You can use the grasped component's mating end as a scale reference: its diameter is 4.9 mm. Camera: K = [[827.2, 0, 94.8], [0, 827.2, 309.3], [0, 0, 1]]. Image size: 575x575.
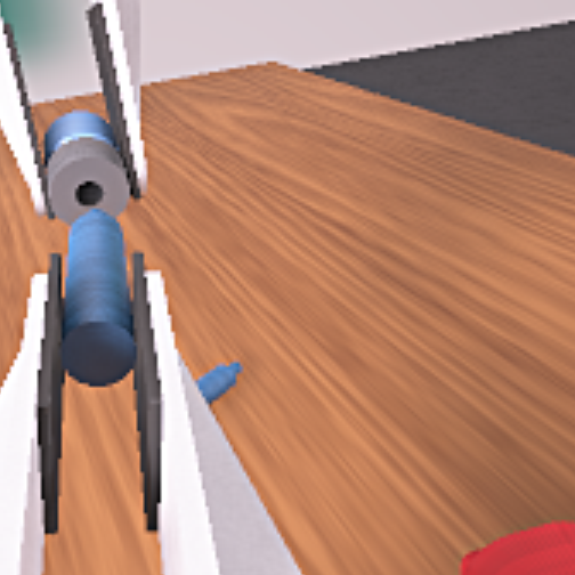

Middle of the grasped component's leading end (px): [95, 219]
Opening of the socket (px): [89, 194]
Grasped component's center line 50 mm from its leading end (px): [98, 354]
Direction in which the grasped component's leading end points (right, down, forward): [-0.01, -0.49, 0.87]
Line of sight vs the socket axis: 30°
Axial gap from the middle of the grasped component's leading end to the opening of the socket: 6.7 mm
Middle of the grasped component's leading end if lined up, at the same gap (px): [92, 211]
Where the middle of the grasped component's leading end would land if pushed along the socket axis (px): [92, 203]

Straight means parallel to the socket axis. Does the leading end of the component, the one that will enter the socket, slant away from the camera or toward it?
away

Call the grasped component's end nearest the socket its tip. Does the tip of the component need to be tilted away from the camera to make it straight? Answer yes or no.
no

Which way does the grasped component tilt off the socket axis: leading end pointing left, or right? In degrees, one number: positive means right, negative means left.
4

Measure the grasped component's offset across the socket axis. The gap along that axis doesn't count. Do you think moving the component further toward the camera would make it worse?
No

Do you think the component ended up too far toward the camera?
No
